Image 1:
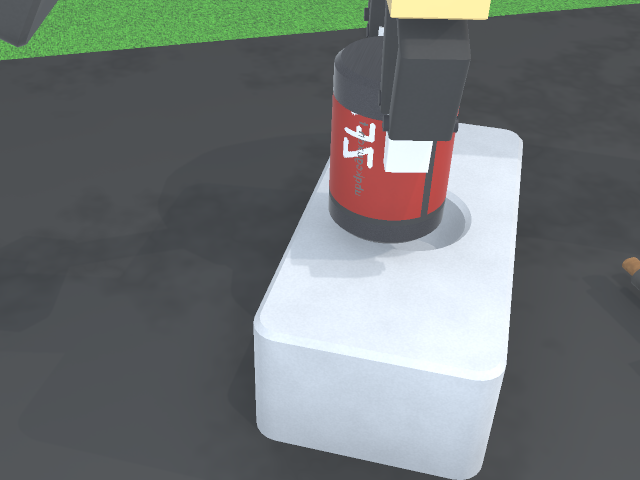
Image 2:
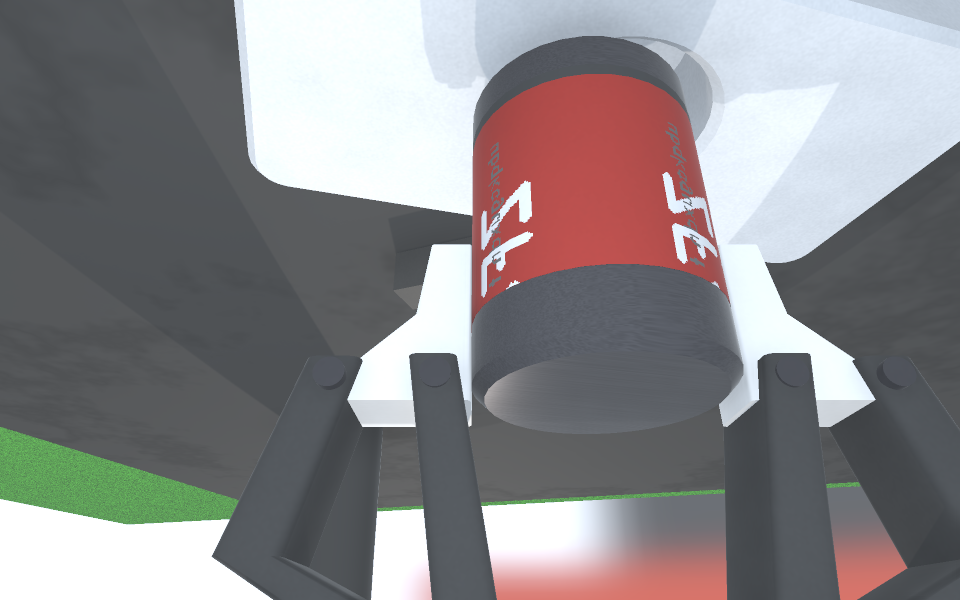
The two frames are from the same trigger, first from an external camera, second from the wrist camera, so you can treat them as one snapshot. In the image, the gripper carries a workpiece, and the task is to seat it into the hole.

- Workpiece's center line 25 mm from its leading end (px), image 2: (586, 220)
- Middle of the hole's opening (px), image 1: (407, 212)
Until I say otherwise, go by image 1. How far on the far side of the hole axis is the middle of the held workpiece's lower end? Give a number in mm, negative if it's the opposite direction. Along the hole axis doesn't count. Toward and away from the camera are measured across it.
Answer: -10
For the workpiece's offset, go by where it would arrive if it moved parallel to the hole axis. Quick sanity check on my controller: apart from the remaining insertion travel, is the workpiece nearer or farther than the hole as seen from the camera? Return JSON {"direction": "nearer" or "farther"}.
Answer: {"direction": "nearer"}
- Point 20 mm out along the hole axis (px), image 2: (619, 203)
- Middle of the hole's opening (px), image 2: (609, 128)
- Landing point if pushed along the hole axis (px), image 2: (573, 94)
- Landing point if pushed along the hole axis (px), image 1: (383, 226)
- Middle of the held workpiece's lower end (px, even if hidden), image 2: (575, 116)
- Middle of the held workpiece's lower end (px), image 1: (385, 212)
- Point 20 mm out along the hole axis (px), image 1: (413, 166)
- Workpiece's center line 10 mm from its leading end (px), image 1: (387, 189)
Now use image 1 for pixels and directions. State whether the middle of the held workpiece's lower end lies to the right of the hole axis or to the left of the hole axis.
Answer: Left
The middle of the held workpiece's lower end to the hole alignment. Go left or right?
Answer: Right
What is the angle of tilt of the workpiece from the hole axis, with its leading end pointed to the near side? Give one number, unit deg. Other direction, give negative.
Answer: 0
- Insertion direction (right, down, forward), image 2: [0.00, -0.88, 0.48]
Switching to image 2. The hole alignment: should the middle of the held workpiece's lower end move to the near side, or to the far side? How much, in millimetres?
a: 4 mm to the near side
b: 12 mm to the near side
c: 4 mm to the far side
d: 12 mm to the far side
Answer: d
